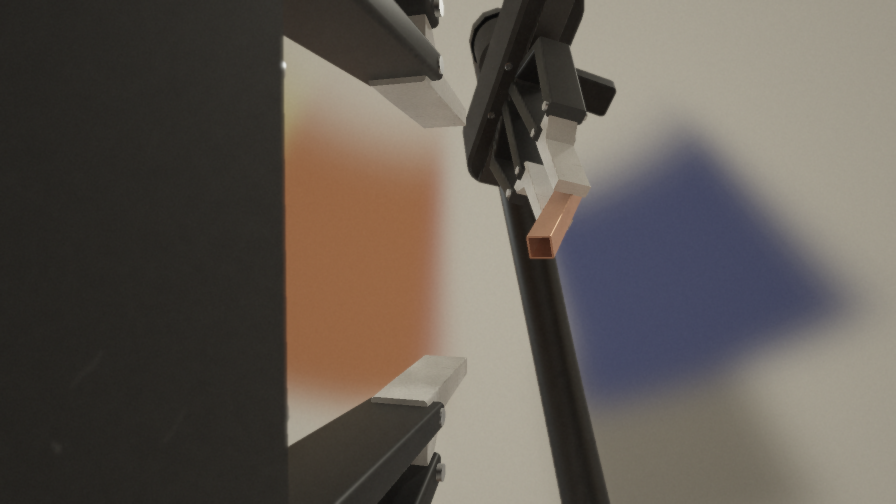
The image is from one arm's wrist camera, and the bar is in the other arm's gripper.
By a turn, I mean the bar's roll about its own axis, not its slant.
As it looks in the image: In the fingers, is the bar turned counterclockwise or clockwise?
Counterclockwise

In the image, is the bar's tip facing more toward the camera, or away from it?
Toward

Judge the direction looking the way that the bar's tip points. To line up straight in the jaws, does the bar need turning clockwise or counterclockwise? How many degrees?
31° counterclockwise
